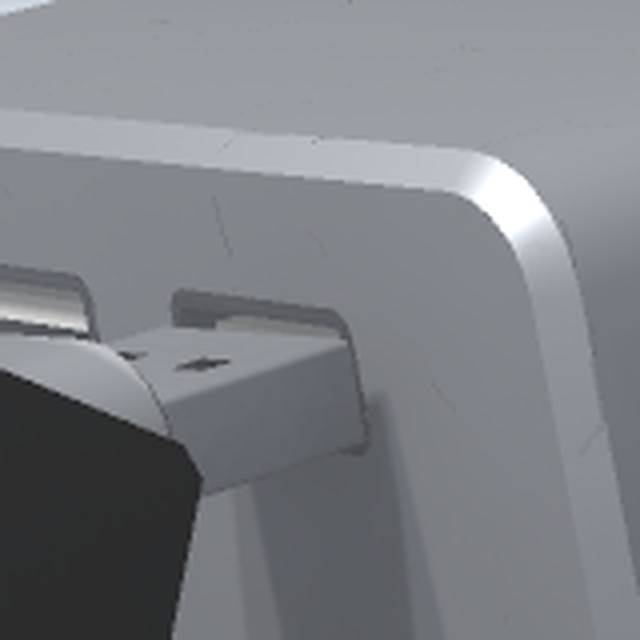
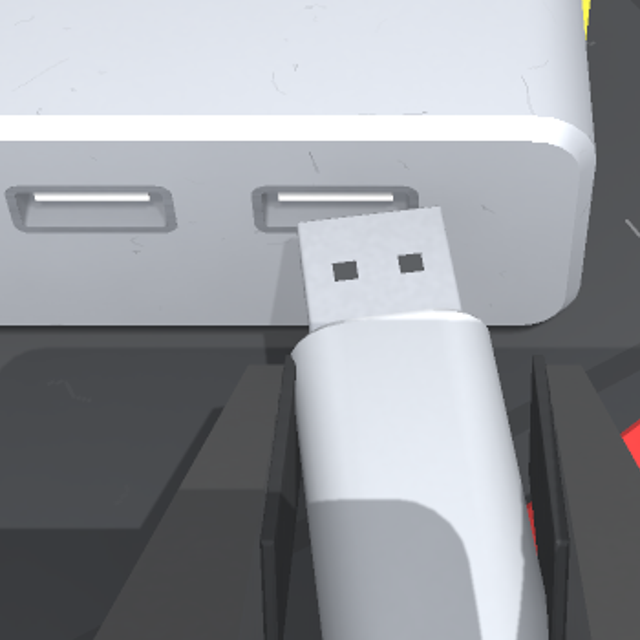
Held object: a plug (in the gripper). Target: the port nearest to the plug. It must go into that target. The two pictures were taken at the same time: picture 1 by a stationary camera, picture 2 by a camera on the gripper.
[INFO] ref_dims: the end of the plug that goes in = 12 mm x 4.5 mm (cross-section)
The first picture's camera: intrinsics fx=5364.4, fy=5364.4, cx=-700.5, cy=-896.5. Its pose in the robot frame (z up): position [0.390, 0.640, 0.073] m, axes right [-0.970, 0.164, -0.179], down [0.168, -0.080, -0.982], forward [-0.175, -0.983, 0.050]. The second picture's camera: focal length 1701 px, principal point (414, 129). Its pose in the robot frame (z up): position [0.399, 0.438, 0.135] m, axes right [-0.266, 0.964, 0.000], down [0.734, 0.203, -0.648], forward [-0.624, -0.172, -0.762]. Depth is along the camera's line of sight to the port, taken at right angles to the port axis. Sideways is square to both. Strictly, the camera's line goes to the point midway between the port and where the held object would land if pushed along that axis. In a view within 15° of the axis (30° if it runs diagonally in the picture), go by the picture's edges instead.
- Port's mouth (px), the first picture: (268, 370)
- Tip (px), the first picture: (264, 382)
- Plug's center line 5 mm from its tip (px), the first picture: (180, 410)
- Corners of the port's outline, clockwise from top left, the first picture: (180, 306), (340, 328), (360, 437), (200, 410)
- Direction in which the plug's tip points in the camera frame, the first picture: [0.82, -0.10, 0.56]
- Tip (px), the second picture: (369, 229)
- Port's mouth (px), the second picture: (335, 209)
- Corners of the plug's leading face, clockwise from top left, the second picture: (296, 220), (441, 203), (440, 237), (299, 254)
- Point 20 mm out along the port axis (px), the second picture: (327, 417)
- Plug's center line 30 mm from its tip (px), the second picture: (424, 555)
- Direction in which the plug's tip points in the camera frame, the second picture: [-0.15, -0.74, 0.66]
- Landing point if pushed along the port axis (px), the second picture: (369, 207)
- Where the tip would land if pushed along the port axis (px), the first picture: (305, 370)

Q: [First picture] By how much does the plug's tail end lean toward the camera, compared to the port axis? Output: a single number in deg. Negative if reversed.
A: 9

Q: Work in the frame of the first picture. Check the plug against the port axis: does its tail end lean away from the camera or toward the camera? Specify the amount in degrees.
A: Toward, 9°

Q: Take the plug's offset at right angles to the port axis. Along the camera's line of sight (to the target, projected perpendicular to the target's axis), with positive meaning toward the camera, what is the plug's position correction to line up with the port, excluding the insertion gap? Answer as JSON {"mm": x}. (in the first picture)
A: {"mm": -3}

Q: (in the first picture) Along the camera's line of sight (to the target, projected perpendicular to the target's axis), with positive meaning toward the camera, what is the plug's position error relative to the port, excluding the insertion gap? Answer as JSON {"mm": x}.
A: {"mm": 3}
